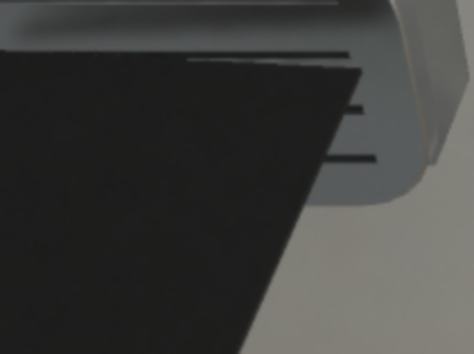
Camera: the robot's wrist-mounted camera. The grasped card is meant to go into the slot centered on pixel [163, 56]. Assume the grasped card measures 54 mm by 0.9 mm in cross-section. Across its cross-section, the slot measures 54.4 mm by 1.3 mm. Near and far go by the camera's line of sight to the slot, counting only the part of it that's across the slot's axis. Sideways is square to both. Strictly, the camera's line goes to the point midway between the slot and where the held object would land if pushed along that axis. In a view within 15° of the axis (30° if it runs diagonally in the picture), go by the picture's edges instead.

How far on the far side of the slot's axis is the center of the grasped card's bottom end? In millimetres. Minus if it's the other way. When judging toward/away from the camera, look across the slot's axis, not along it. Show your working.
Tip at (177, 59), slot at (163, 56)
Gap along the axis ≈ 4.3 mm
Pushed straight in, it lands at (190, 44)
Its miss has a component of 25.1 px to the near side
Scale that way ≈ 5.33 px/mm
Offset = 25.1 / 5.33 = 4.7 mm
Answer: -4.7
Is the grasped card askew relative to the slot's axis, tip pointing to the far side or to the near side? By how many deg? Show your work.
If it were straight, the grasped card would be seen about 41° from end-on
It's seen about 55° from end-on
Its tail end leans 55 - 41 = 14° to the far side, so its tip points to the near side
Answer: near side, 14 deg
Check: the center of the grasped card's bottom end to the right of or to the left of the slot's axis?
right
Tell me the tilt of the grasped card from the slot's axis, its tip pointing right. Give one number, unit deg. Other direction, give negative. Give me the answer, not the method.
-7
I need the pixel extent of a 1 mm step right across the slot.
7.6
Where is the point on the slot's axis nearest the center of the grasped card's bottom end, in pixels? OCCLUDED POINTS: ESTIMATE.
(149, 71)
